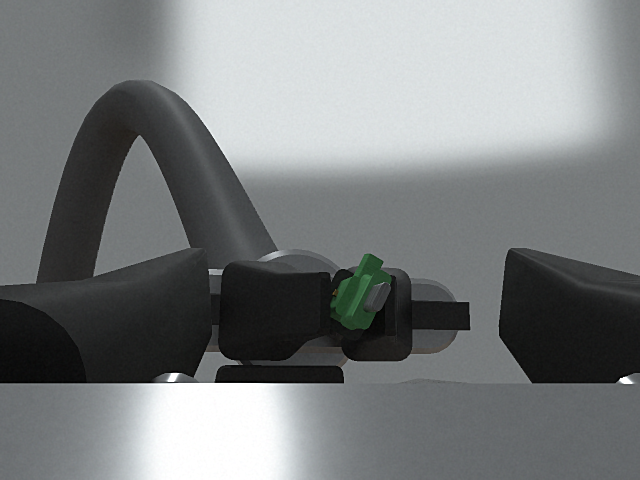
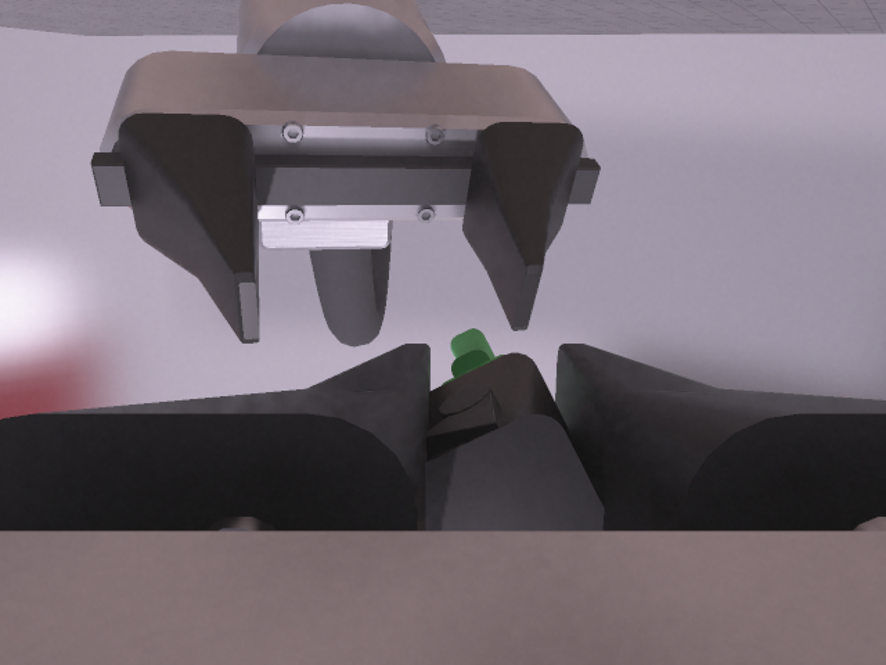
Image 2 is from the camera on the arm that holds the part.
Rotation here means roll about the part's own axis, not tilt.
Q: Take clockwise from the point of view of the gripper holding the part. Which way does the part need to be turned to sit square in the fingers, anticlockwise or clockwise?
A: Clockwise
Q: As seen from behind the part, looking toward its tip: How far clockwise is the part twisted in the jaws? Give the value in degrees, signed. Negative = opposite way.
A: -27
